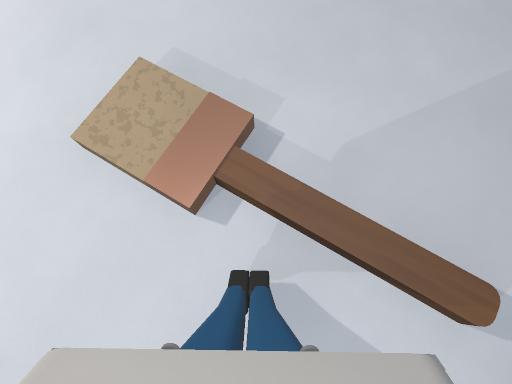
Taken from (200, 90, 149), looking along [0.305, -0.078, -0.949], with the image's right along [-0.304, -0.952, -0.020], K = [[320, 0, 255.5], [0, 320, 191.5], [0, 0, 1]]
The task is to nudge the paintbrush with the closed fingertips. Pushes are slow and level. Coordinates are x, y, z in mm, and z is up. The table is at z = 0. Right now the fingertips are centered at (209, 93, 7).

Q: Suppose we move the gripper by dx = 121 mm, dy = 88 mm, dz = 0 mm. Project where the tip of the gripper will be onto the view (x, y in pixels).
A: (20, 104)

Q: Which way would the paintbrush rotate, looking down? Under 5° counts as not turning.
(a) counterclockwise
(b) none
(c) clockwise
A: b
